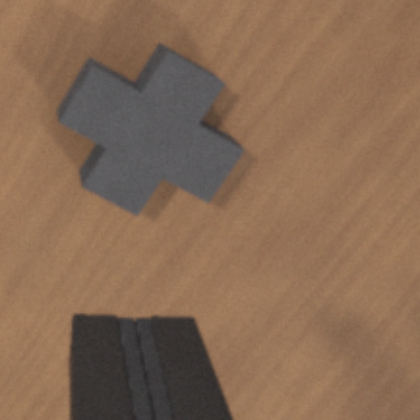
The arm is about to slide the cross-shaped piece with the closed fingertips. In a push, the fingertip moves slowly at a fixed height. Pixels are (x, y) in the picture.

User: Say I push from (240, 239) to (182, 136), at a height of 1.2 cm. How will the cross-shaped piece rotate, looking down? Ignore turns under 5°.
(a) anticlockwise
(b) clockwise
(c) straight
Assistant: a
